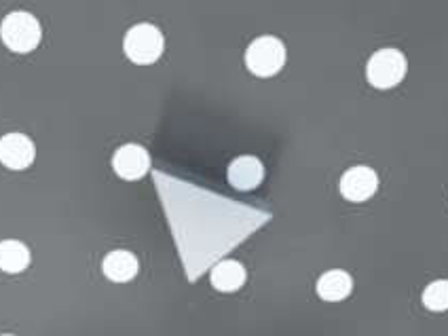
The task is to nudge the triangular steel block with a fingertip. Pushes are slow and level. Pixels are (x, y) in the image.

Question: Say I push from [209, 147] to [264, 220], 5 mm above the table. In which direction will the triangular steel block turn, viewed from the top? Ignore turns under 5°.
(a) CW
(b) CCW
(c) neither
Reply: a
